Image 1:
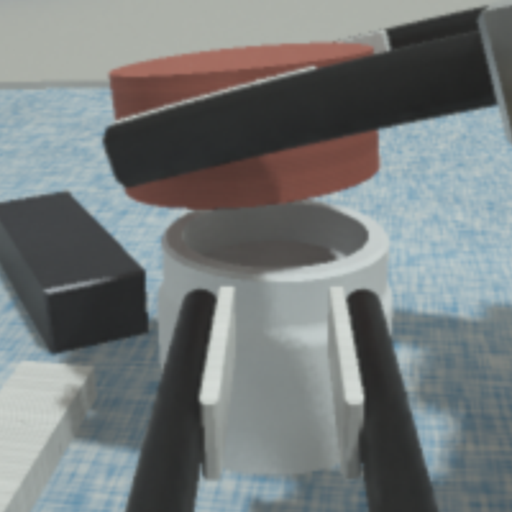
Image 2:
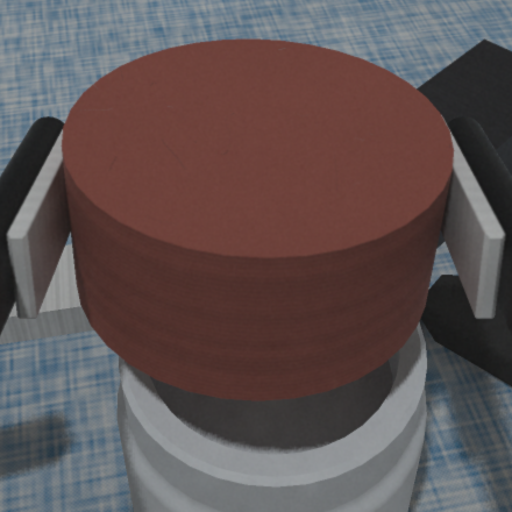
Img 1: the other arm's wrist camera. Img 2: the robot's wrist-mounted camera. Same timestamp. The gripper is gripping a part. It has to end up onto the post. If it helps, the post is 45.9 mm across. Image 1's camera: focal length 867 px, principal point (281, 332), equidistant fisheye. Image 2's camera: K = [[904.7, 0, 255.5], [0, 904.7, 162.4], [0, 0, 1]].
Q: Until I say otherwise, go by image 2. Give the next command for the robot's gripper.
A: Swing the part's top 6° closer to the camera, pivoting on its bottom. Move the part 3.0 mm right and 3.9 mm closer to the camera. Then push it straight on.
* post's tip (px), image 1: (275, 231)
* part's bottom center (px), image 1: (251, 174)
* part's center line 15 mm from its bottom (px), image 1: (244, 99)
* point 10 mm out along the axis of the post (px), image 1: (275, 184)
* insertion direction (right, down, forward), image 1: [-0.01, 0.89, 0.46]
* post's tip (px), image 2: (272, 340)
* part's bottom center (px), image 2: (252, 264)
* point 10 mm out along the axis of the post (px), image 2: (273, 296)
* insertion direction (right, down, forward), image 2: [0.00, 0.75, 0.66]
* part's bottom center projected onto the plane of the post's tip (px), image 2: (252, 319)
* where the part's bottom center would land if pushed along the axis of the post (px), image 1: (251, 234)
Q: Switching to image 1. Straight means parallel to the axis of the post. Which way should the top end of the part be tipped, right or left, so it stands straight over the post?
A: It should be tipped right.
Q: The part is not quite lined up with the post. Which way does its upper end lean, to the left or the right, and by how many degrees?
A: To the left, 5°
